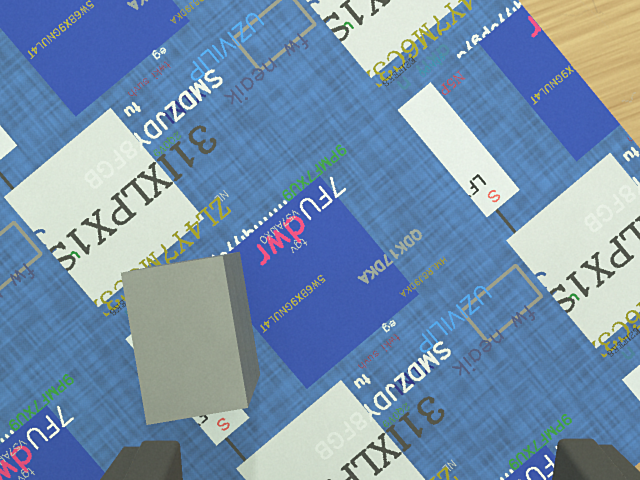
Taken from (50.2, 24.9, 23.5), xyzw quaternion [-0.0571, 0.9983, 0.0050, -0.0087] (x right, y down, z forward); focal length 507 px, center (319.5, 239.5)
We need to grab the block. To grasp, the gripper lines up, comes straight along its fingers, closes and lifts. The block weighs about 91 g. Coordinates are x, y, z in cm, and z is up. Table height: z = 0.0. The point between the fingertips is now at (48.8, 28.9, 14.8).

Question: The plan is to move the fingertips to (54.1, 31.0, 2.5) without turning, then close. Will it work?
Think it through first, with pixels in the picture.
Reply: Open fingertips: (123, 369) and (278, 369)
Their height above the table: 2.5 cm
Way in: clear.
The fingers overlap it by 2.3 cm from their tips.
Width at the pads: 4.0 cm
Once gripped, the pads press on it about 5° from head-on.
Weight: about 91 g
Center of mass: (198, 329)
The pads can hold that.
Answer: Yes

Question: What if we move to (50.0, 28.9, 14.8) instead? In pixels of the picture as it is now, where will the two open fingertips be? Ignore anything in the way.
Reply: (112, 464) and (482, 462)
